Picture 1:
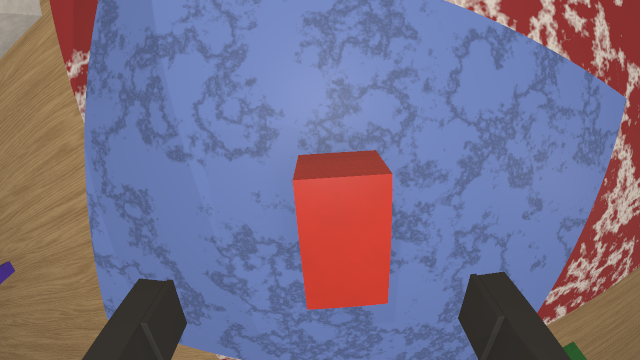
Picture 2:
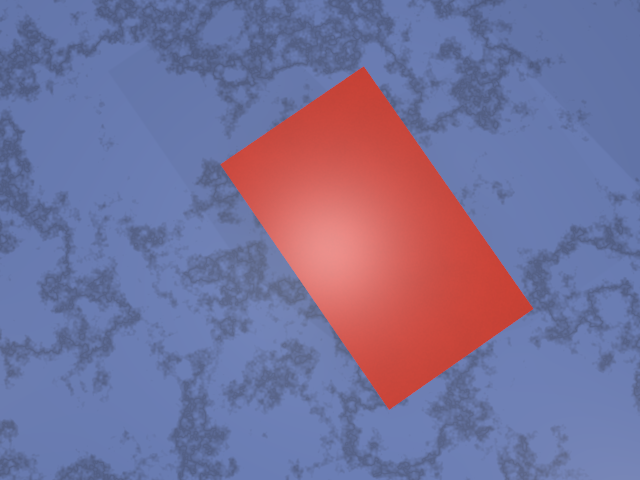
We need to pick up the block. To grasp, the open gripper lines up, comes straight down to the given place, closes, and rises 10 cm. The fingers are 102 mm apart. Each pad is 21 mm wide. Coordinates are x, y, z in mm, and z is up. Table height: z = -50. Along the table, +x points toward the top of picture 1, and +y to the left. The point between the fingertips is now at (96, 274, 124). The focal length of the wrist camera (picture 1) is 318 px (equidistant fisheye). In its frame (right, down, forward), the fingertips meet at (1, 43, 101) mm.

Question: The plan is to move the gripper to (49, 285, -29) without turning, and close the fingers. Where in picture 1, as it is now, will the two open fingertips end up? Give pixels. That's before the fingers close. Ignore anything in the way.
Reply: (246, 224) and (368, 222)

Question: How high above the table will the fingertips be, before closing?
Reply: 21 mm

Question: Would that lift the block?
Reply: No.

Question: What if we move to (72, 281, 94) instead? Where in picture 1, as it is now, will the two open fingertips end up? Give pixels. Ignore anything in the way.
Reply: (199, 298) and (415, 296)

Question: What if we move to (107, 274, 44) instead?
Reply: (229, 193) and (411, 190)
